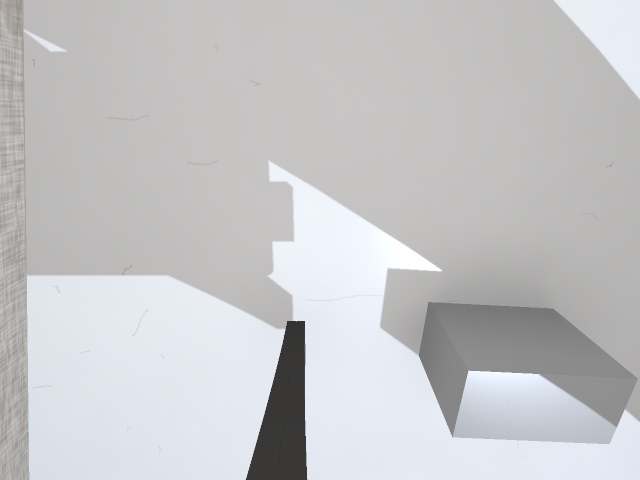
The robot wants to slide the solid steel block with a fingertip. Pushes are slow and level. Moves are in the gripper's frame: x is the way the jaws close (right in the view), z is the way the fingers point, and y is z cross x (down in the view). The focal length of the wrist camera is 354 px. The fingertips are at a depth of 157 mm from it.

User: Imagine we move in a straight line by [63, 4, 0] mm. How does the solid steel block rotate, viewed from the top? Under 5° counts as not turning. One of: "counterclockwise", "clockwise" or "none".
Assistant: none
